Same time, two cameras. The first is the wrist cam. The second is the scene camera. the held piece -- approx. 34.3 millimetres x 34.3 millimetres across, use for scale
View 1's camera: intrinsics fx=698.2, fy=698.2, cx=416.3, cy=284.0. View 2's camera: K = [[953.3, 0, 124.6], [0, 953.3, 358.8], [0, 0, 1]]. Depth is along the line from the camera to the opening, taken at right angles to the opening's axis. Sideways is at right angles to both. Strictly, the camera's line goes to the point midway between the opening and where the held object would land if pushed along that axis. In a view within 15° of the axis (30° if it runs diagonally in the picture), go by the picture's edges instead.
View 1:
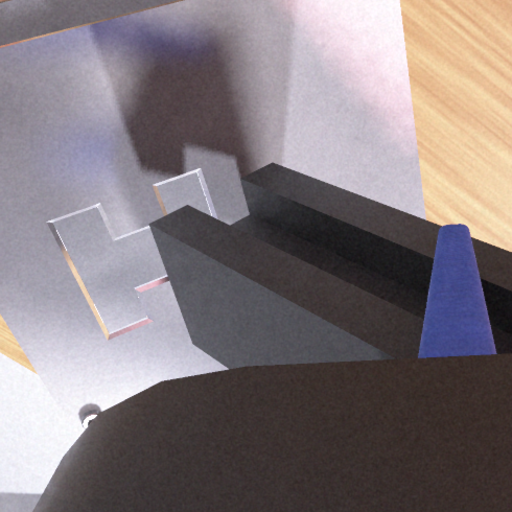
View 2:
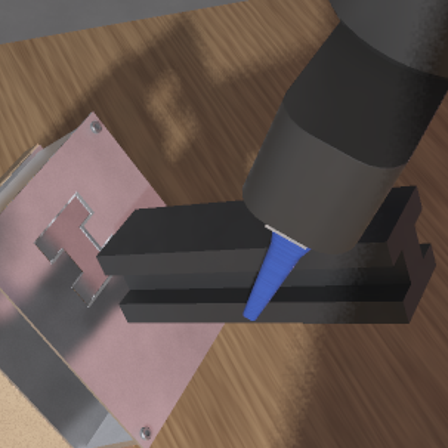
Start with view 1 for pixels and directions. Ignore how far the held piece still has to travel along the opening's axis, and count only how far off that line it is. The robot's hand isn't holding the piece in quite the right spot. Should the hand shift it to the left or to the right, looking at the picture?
It should shift it to the left.

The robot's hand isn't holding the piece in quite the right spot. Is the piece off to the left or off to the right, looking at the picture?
It's off to the right.

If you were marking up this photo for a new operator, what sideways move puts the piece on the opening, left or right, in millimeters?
Left, 16.6 mm

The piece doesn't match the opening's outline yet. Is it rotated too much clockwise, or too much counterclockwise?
It's rotated too much clockwise.

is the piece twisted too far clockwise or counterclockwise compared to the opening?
clockwise

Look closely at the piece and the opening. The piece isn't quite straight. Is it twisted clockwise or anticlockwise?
clockwise

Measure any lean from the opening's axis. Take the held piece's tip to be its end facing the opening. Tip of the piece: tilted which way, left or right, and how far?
17° to the left

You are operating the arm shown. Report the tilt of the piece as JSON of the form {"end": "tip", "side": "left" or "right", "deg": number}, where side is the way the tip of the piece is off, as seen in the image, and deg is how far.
{"end": "tip", "side": "left", "deg": 17}
